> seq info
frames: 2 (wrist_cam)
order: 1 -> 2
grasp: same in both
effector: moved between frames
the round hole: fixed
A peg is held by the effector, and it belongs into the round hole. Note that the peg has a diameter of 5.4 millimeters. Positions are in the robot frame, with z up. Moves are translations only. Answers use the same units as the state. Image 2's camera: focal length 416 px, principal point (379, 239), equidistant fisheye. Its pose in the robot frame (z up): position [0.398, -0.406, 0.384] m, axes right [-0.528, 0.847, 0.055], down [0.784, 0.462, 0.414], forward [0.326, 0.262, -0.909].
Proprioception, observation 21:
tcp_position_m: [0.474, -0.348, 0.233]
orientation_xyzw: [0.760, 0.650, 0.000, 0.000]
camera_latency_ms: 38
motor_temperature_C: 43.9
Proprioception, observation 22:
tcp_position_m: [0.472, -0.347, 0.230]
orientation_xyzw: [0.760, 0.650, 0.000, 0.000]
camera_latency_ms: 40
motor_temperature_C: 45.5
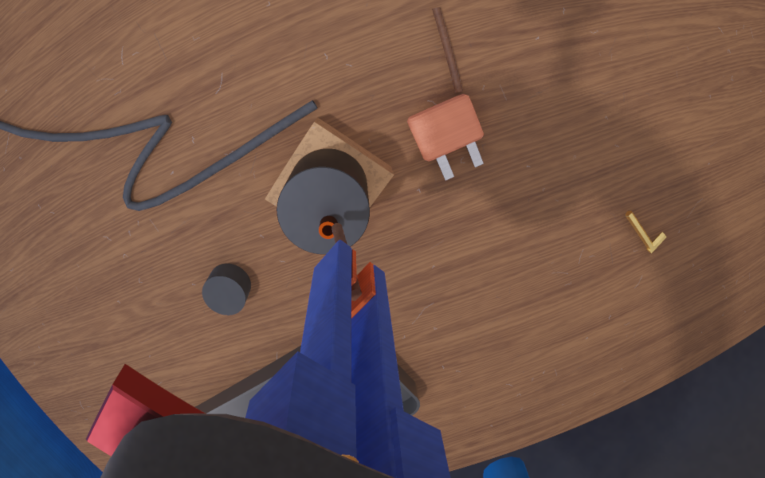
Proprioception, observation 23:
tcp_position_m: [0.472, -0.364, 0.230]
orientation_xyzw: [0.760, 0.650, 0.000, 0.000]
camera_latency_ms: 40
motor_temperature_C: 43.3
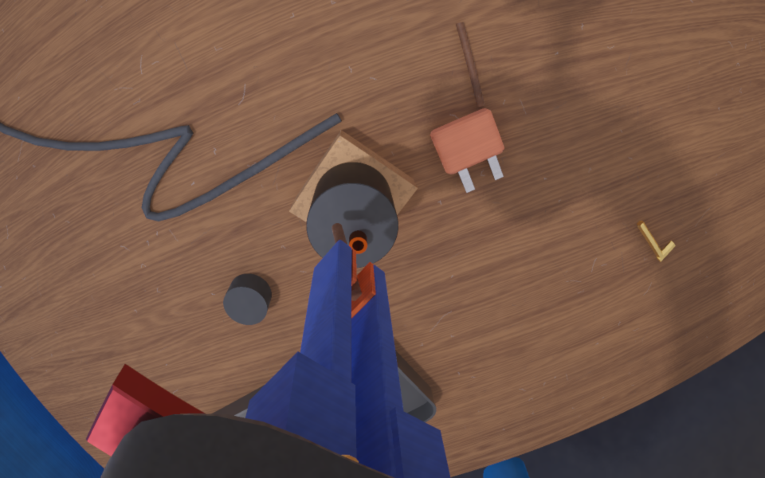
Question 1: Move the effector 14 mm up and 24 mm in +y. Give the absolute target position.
[0.472, -0.340, 0.244]
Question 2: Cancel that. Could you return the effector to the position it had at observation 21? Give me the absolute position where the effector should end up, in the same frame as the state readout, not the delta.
[0.474, -0.348, 0.233]
